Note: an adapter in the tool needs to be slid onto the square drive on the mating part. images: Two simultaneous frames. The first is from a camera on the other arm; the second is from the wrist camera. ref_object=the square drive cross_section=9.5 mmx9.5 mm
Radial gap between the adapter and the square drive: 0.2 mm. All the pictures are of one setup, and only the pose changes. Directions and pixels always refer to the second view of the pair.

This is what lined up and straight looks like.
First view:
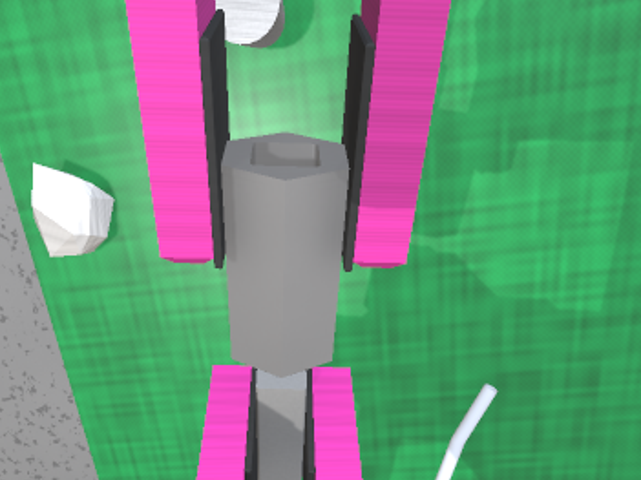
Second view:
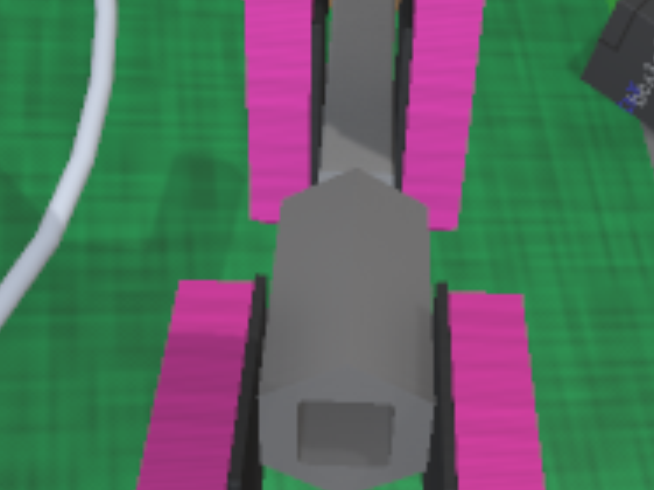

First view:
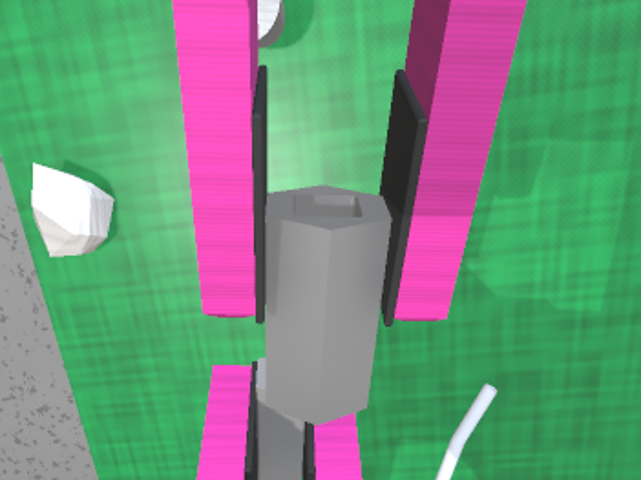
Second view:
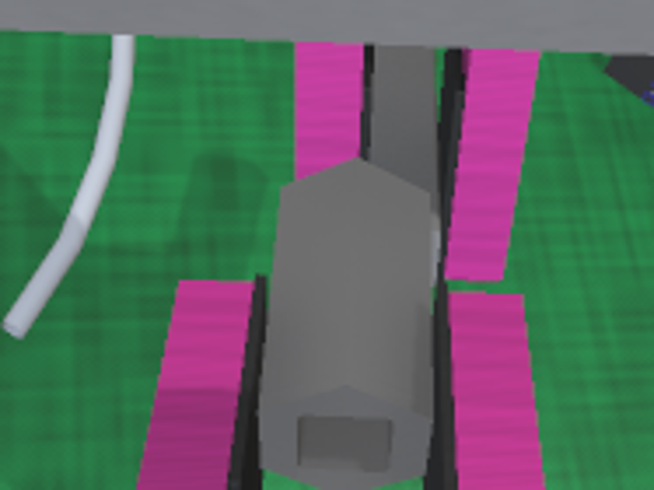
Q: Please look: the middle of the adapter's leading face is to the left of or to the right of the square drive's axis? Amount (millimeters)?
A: Left, 5.9 mm

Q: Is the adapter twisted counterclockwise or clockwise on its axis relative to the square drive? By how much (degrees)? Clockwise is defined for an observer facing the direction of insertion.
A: 0°

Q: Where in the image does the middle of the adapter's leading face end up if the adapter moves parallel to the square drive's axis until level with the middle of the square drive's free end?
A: [354, 214]

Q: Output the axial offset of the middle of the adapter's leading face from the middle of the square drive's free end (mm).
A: 1.0 mm

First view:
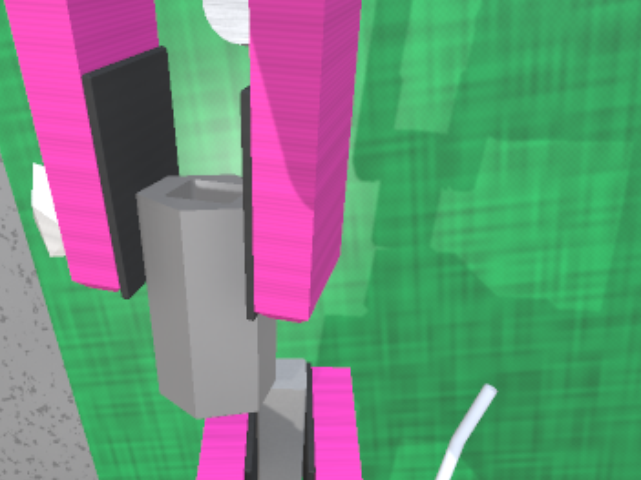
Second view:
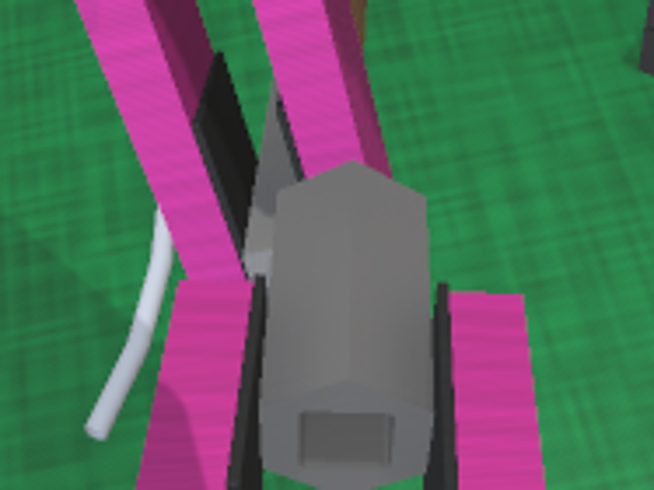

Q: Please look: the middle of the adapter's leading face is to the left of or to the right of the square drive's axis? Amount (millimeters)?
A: Right, 7.6 mm

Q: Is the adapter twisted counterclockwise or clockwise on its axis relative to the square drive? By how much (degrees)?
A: Clockwise, 16°

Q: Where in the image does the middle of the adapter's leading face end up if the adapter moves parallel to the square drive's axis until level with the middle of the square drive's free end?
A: [351, 209]

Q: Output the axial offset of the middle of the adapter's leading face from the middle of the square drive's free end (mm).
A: 3.1 mm

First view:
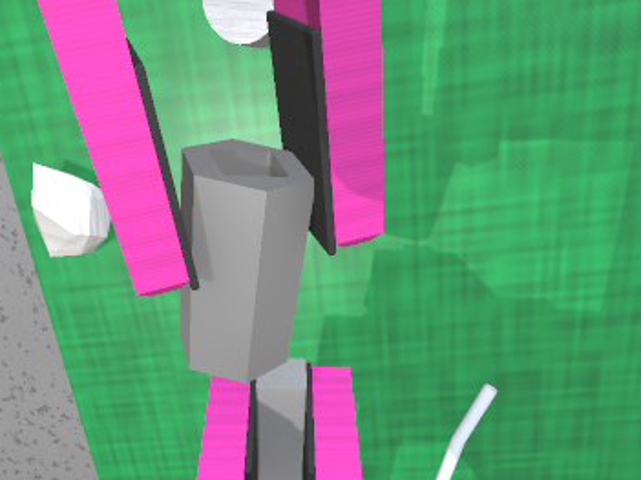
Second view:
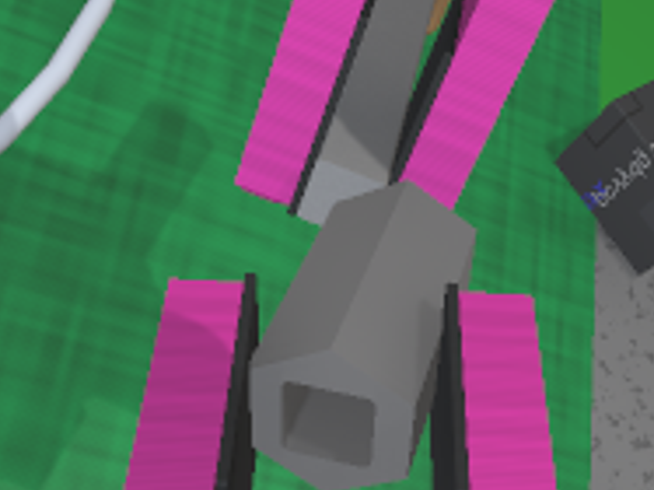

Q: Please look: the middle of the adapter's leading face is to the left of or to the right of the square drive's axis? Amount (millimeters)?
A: Right, 9.1 mm

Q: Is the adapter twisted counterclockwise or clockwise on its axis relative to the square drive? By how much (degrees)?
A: Counterclockwise, 17°

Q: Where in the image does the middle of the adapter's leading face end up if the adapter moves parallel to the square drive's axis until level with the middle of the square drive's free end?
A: [408, 224]

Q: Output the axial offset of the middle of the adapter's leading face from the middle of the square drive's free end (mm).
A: 5.6 mm
